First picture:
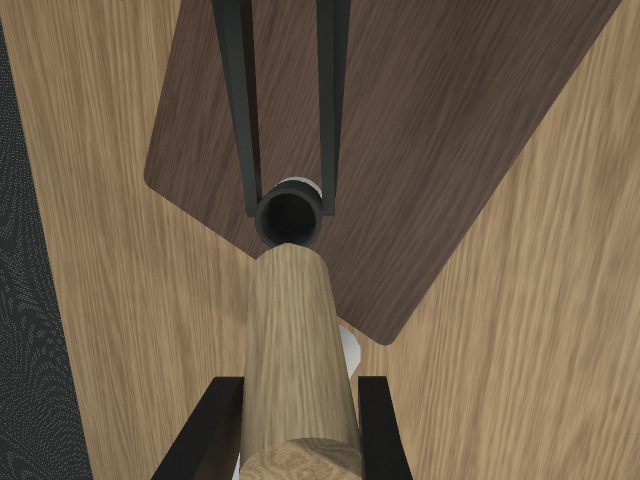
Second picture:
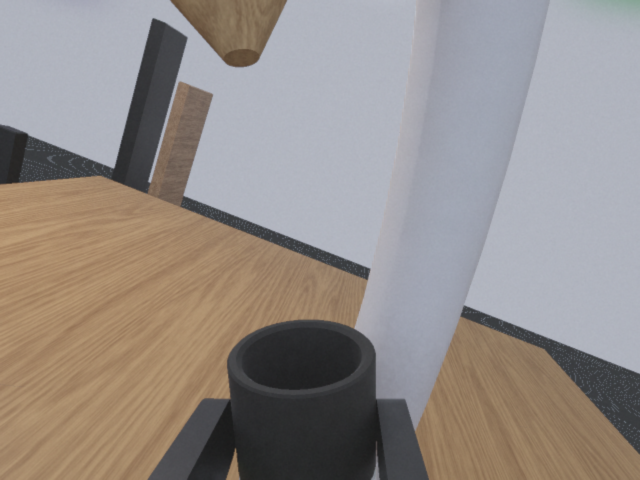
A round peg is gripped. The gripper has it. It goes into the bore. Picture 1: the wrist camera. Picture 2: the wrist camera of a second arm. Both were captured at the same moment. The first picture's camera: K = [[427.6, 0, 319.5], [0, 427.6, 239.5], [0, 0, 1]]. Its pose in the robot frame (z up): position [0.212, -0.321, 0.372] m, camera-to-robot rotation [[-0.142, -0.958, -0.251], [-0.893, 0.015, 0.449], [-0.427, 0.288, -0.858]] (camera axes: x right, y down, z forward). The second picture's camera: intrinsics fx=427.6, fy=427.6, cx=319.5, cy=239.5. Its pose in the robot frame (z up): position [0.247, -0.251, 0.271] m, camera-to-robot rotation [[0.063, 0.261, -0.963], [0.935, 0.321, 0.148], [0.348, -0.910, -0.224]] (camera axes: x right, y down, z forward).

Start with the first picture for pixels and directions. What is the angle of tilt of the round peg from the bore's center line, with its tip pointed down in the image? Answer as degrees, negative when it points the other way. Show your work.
Tip at (287, 250)
50 mm back along its center line: (298, 412)
If it were straight, that would be at (248, 339)
The difference has a component of 83.2 px down in the image
At about 5.25 px/mm, that's 83.2 / 5.25 = 15.8 mm
Its tail end leans asin(15.8 / 50) = 18° that way, so its tip points up in the image
Final answer: -18

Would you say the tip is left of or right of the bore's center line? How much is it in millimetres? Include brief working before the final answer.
Tip at (287, 250), bore at (287, 221)
Gap along the axis ≈ 47.8 mm
Pushed straight in, it lands at (303, 214)
Its miss has a component of 15.4 px right
Scale that way ≈ 2.61 px/mm
Offset = 15.4 / 2.61 = 5.9 mm
Final answer: Right, 5.9 mm

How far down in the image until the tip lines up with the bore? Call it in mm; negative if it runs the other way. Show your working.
Tip at (287, 250), bore at (287, 221)
Gap along the axis ≈ 47.8 mm
Pushed straight in, it lands at (303, 214)
Its miss has a component of 6.4 px up in the image
Scale that way ≈ 2.56 px/mm
Offset = 6.4 / 2.56 = 2.5 mm
Final answer: +2.5

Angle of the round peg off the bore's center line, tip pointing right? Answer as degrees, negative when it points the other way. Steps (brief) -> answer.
Tip at (287, 250)
50 mm back along its center line: (298, 412)
If it were straight, that would be at (248, 339)
The difference has a component of 44.3 px right
At about 5.92 px/mm, that's 44.3 / 5.92 = 7.5 mm
Its tail end leans asin(7.5 / 50) = 9° that way, so its tip points left
Final answer: -9

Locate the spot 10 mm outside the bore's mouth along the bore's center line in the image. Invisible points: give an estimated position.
(284, 227)

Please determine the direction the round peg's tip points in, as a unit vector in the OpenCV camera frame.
[-0.10, -0.55, 0.83]

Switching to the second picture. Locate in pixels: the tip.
(241, 58)

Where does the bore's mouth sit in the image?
(301, 351)

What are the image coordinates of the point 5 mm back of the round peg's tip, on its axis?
(236, 25)

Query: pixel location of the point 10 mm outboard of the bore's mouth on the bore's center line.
(298, 298)

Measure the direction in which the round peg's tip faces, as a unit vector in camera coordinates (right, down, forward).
[0.16, 0.98, -0.07]

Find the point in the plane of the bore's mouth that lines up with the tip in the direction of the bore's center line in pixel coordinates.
(265, 358)
